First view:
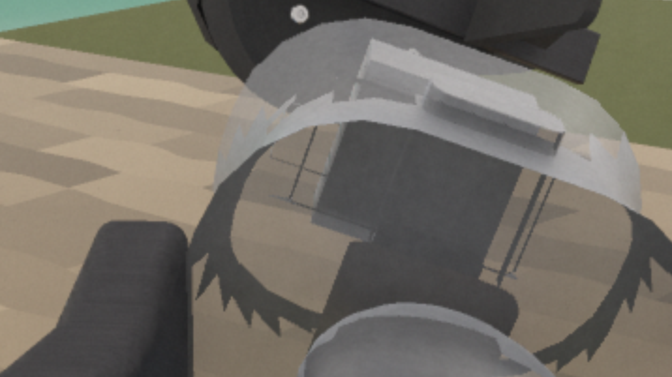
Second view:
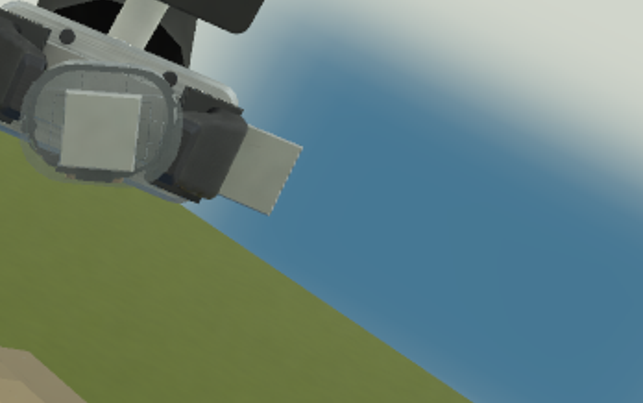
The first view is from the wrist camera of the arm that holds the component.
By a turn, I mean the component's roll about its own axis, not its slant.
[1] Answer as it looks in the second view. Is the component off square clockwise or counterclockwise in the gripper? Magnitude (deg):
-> Counterclockwise, 18 degrees
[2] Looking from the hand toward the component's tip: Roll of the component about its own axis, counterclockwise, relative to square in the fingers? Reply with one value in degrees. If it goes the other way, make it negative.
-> -18
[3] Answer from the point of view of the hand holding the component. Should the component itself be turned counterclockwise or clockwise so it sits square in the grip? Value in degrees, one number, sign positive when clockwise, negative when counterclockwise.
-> -18
